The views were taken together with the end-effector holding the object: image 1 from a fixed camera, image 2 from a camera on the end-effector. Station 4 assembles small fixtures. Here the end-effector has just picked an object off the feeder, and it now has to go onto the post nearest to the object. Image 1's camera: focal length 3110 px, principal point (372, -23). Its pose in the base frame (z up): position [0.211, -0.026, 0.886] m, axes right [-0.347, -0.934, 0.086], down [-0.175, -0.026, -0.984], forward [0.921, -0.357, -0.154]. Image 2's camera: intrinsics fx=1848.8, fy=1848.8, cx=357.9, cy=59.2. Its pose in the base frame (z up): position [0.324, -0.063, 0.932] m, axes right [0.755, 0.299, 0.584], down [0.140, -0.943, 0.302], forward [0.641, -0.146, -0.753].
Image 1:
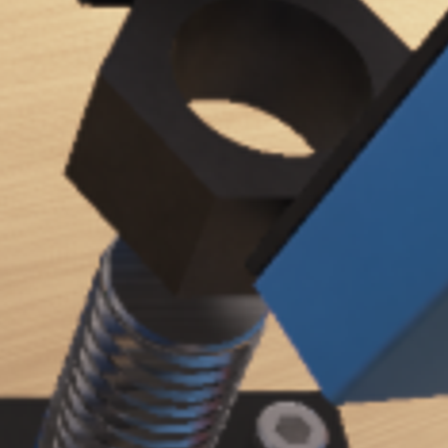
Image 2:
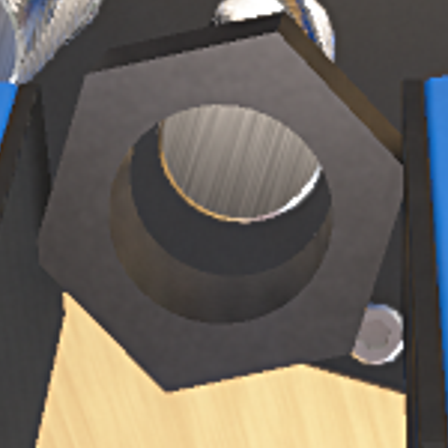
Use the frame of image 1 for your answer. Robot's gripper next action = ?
It's lined up and straight, so slide it straight on.
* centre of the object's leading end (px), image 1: (230, 178)
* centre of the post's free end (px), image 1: (188, 278)
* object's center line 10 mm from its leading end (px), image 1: (271, 75)
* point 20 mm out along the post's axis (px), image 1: (266, 80)
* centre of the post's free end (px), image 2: (242, 140)
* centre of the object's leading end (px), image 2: (232, 176)
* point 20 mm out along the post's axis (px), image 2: (221, 209)
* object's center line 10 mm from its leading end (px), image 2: (220, 214)
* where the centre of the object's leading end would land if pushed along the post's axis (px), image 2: (242, 143)
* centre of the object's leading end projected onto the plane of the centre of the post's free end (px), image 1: (191, 278)
